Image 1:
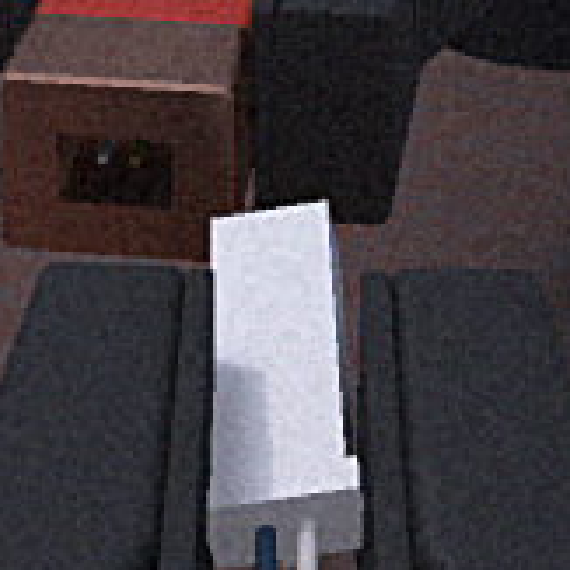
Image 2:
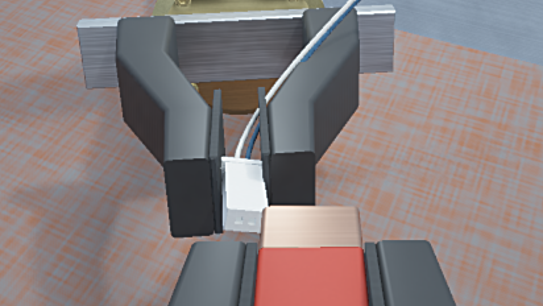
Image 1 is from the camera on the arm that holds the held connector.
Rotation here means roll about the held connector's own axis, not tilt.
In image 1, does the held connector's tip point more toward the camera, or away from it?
Away
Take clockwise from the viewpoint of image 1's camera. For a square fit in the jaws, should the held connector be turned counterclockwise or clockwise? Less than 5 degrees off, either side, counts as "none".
Clockwise
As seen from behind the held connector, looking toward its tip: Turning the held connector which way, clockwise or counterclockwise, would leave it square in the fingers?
Clockwise
